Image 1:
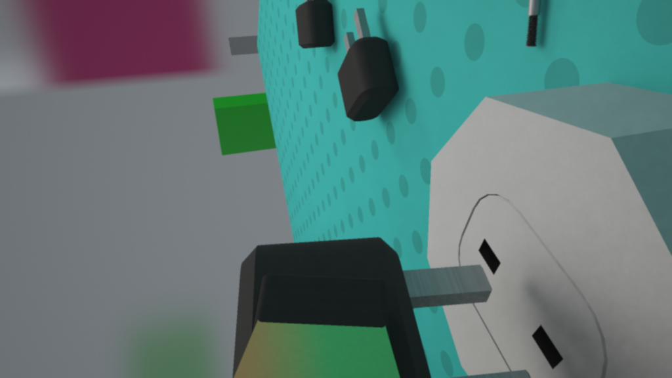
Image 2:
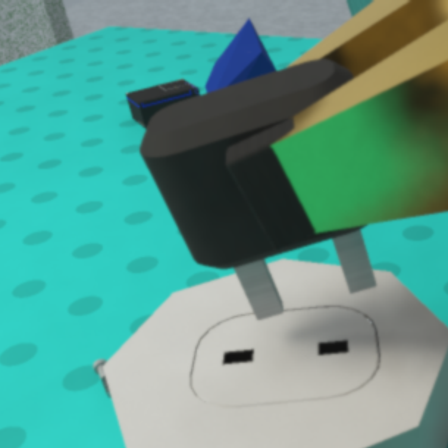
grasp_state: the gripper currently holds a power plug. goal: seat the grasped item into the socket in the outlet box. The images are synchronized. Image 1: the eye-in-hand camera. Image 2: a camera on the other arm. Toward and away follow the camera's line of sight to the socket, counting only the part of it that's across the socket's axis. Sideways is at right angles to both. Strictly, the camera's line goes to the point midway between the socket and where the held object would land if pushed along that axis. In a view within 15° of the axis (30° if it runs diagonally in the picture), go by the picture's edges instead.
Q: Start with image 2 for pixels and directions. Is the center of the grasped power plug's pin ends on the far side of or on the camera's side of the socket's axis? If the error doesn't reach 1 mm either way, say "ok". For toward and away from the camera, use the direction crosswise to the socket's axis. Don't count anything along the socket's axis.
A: far side
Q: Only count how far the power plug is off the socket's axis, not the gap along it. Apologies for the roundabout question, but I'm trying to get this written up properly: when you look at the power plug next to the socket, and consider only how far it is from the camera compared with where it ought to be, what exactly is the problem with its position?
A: It's too far from the camera
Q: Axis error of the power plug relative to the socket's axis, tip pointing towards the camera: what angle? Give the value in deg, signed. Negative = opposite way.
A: -1
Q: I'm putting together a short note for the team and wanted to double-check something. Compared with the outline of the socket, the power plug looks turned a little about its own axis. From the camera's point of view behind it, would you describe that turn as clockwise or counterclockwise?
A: Counterclockwise
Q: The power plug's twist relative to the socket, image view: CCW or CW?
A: CCW
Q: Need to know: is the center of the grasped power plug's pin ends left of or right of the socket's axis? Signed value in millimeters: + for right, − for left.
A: +8.9
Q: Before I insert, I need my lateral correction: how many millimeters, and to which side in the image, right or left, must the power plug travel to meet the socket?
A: 8.9 mm, left
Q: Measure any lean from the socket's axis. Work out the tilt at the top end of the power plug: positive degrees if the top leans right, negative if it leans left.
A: -10°
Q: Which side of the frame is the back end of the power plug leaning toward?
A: Left
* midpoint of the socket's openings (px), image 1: (515, 298)
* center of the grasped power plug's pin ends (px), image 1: (507, 332)
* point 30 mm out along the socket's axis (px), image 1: (384, 332)
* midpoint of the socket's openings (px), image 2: (285, 352)
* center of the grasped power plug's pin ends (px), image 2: (316, 299)
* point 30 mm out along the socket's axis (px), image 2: (264, 237)
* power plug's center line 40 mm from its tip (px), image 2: (255, 137)
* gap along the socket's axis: 9.7 mm
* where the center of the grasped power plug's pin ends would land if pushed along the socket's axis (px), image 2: (321, 333)
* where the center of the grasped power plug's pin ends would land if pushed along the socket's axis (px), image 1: (550, 320)
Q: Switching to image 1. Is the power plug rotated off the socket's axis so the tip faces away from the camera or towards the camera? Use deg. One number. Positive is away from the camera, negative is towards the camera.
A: -6
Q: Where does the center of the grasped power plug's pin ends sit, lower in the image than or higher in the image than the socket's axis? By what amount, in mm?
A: lower, 5.7 mm
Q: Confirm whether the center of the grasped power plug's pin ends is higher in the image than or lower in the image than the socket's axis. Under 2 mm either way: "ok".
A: lower
